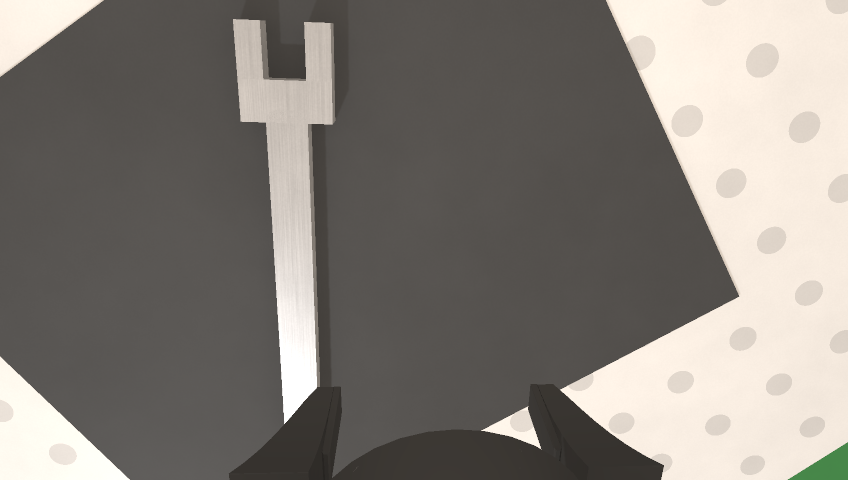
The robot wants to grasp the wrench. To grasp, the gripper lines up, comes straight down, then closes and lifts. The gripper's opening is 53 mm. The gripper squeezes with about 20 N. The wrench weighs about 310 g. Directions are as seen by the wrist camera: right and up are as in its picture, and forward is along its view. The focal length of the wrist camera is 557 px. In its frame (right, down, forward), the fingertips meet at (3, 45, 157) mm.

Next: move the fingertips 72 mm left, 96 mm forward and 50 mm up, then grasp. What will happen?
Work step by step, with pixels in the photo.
Open fingertips: (213, 228) and (331, 228)
Their height above the table: 3 mm
Way in: clear.
The fingers overlap it by 7 mm from their tips.
Width at the pads: 17 mm
Once gripped, the pads press on it head-on.
Weight: about 310 g
Center of mass: (294, 240), 5 mm horizontally from the middle of where it's gripped
The pads can hold that.
Answer: It's held firmly, and lifts cleanly.

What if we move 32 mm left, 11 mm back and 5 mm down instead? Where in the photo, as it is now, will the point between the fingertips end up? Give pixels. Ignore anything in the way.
(313, 428)

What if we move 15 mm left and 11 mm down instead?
(382, 436)
